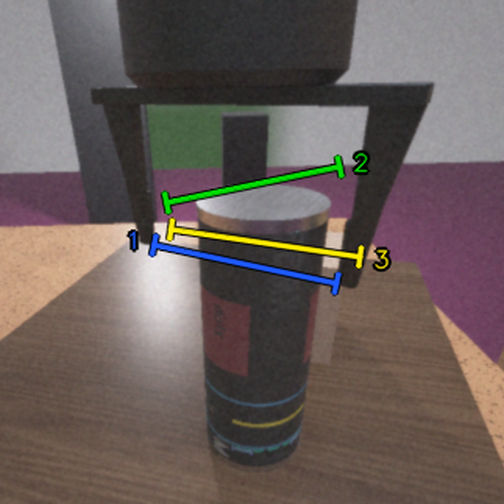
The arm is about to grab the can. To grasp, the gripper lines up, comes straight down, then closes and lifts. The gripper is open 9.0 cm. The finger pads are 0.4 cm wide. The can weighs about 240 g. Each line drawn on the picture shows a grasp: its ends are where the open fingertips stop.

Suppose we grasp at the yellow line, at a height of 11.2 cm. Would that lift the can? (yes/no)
yes
